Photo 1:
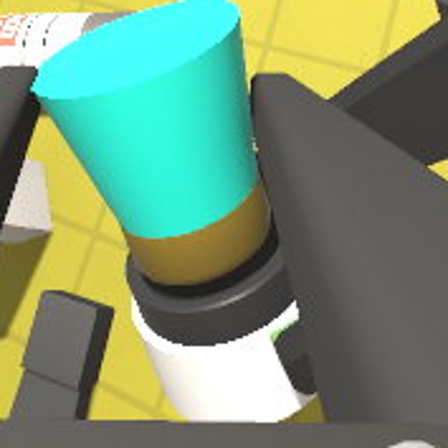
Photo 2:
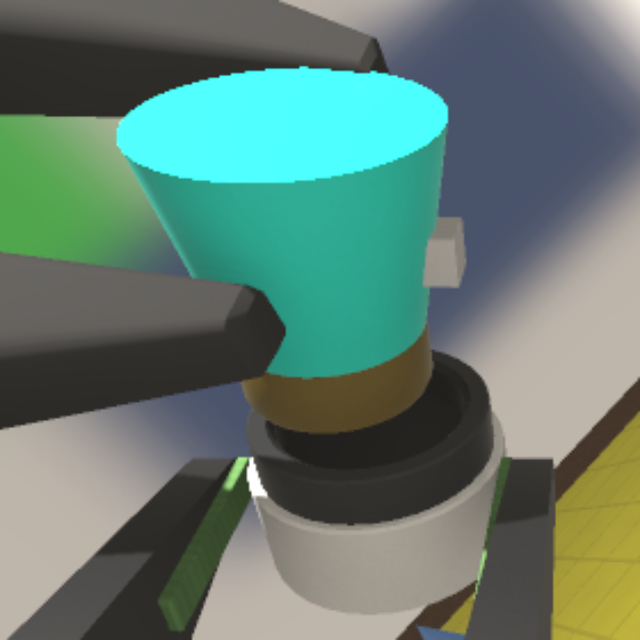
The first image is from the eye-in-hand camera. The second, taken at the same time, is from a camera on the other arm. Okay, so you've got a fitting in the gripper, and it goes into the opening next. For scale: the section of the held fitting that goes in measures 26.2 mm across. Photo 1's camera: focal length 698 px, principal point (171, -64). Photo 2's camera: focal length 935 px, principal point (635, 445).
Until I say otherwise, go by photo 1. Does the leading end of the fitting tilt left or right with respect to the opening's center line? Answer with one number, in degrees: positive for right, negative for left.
-1
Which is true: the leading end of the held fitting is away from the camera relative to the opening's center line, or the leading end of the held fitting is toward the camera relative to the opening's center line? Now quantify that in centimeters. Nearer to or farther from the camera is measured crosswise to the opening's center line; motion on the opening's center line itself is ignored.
Toward, 0.4 cm
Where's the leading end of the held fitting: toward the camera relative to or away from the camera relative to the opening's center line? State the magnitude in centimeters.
Toward, 0.4 cm
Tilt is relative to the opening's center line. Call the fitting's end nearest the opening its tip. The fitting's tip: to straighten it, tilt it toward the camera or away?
Away, by 2°.
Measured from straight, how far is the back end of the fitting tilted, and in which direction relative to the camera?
2°, away from the camera
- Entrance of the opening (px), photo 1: (211, 236)
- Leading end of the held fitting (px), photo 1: (203, 235)
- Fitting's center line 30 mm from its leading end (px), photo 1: (149, 84)
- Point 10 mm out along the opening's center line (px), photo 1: (193, 191)
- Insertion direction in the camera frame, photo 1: [0.33, 0.92, 0.21]
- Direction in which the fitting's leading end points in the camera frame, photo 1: [0.31, 0.93, 0.17]
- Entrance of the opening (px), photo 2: (369, 406)
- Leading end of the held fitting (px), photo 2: (341, 379)
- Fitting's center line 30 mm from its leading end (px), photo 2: (301, 180)
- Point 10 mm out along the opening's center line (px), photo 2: (357, 347)
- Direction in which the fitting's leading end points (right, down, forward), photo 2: [-0.03, 0.78, 0.63]
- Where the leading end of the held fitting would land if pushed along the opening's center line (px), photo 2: (346, 400)
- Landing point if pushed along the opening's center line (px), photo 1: (209, 252)
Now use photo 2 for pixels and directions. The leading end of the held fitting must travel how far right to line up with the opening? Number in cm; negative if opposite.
0.3
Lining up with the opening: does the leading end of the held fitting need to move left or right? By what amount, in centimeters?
Right, 0.3 cm
